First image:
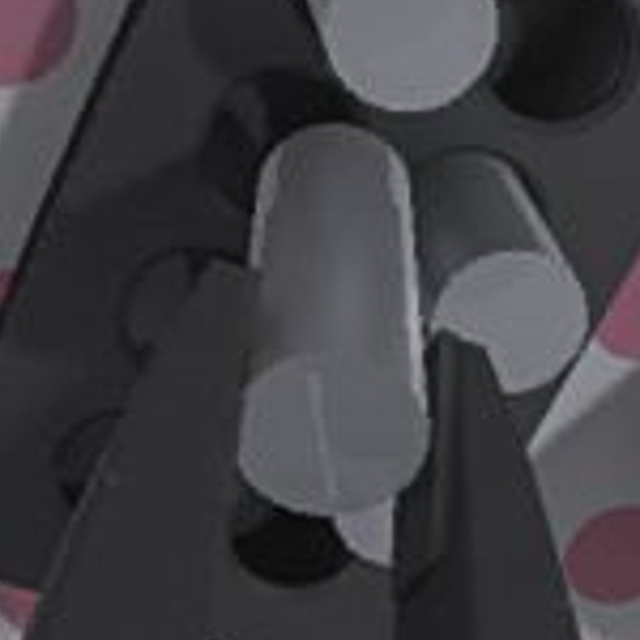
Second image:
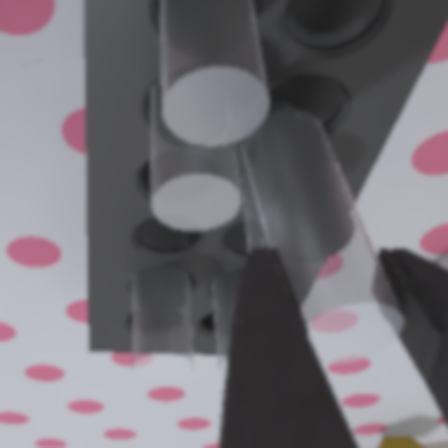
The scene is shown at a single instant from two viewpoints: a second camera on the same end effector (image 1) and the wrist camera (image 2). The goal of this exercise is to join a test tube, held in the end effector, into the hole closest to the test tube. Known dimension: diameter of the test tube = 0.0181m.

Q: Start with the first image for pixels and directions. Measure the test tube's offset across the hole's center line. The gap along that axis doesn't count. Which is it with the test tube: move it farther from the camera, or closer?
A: Move it closer to the camera, 3.1 mm.
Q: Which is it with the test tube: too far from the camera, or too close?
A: Too far from the camera, 3.1 mm.
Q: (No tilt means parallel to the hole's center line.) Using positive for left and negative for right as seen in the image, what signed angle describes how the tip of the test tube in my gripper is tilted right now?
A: -7°
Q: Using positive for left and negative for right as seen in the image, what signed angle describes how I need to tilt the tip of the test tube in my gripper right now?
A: 7°
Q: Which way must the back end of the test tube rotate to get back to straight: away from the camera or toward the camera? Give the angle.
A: Toward the camera, 3°
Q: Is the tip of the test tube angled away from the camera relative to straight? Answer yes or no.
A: no
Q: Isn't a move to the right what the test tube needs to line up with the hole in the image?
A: No
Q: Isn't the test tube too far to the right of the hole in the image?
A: Yes
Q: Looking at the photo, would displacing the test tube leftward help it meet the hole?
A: Yes
